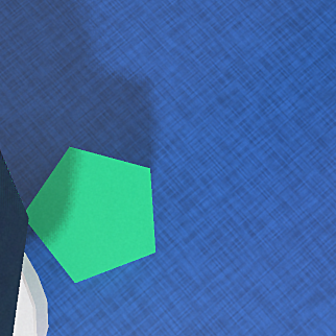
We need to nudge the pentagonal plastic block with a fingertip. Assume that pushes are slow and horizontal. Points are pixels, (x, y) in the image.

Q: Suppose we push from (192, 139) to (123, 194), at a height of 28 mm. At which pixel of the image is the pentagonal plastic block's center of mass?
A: (94, 220)

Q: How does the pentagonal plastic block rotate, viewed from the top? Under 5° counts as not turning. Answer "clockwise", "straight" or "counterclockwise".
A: straight
